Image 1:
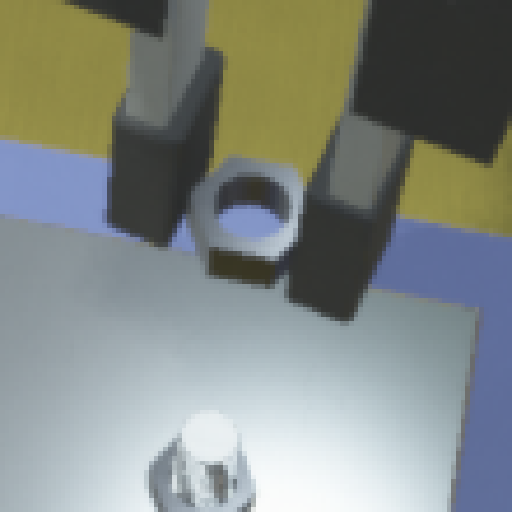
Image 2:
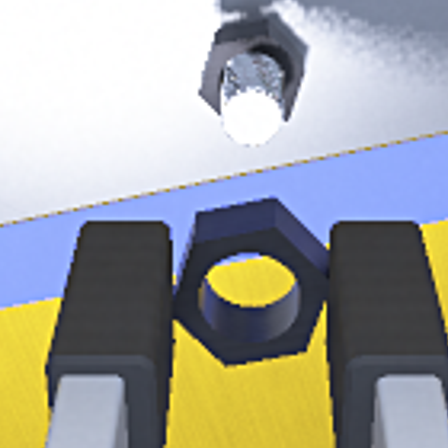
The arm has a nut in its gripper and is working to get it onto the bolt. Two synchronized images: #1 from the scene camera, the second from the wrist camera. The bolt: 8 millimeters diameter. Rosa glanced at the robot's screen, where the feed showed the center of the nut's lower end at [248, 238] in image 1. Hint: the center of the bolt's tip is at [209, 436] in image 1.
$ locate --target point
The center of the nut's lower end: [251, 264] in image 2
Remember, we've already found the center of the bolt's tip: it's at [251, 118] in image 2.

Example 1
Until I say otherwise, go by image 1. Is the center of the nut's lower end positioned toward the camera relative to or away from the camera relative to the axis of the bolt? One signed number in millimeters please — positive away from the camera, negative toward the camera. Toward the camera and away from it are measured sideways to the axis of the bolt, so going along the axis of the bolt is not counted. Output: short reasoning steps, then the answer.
Image 1: leading end at [248, 238], bolt at [209, 436]
Image 2: leading end at [251, 264], bolt at [251, 118]
Let g be the gap along the axis, d the offset away from image 1's camera, and s the offset to the right in image 1
s ≈ 1.0 mm
In image 1 it looks 23.4 mm out along the axis: 0.44 g + 0.9 d = 23.4
In image 2 it looks 13.5 mm out along the axis: 0.38 g - 0.89 d - 0.24 s = 13.5
Solving: g = 45.2 mm, d = 3.9 mm
Answer: 3.9

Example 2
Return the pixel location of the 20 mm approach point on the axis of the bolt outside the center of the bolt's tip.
[220, 364]

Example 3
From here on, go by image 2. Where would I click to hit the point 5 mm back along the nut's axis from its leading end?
[250, 289]

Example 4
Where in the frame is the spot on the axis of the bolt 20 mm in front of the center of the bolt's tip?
[251, 186]

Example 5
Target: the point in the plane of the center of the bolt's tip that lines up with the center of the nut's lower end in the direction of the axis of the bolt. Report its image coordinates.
[251, 89]

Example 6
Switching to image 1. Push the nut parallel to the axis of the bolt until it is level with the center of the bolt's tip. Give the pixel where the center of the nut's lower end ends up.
[221, 411]
